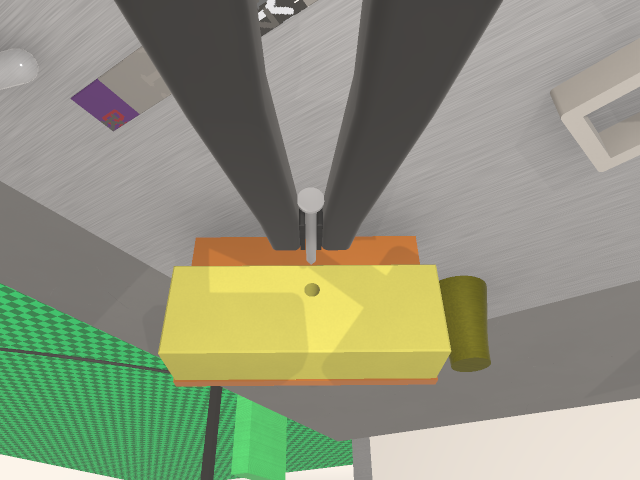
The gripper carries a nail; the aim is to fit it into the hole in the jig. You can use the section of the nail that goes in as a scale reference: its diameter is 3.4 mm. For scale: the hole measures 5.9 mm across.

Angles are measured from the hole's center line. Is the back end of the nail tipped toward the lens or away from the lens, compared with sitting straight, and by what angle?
Toward the lens, 12°

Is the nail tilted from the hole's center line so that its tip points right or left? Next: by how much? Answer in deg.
0°

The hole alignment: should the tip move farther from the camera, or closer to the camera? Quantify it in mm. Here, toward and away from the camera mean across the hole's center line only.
Closer, 4.3 mm
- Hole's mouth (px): (312, 289)
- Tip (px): (311, 263)
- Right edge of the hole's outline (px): (319, 289)
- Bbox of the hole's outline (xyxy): [304, 283, 319, 296]
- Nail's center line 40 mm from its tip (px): (310, 214)
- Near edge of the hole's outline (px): (312, 296)
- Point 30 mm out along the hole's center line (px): (311, 244)
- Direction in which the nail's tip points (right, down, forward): [0.00, 0.39, 0.92]
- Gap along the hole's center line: 11.5 mm
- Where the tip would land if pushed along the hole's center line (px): (311, 280)
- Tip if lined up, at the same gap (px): (312, 273)
